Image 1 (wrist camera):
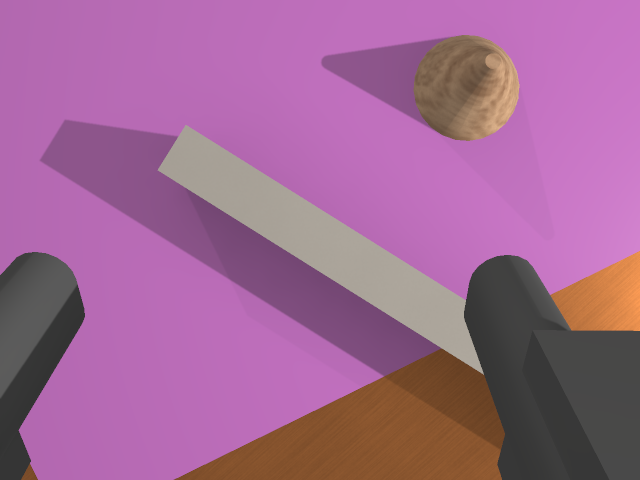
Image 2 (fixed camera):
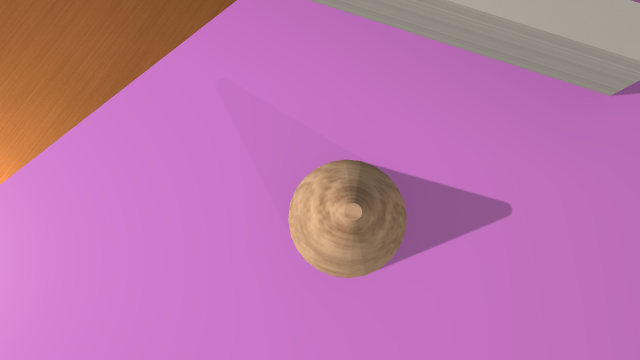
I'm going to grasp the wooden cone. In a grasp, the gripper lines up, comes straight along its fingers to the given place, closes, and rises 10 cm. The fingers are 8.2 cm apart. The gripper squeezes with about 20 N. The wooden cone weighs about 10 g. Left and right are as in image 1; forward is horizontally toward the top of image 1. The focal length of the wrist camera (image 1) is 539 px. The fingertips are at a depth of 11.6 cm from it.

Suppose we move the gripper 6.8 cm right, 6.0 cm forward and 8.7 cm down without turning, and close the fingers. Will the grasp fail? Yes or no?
Yes

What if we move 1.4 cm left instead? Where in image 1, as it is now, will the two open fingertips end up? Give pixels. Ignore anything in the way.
[16, 290] and [398, 293]

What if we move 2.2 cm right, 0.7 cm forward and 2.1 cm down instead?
[206, 256] and [529, 258]

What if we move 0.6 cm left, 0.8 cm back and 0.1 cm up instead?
[50, 327] and [437, 330]

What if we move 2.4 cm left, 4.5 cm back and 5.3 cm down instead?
[81, 415] and [343, 417]

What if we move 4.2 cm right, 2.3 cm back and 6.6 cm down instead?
[293, 337] and [536, 339]

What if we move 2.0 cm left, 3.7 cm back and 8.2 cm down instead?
[127, 368] and [350, 370]

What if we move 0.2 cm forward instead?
[82, 282] and [465, 285]
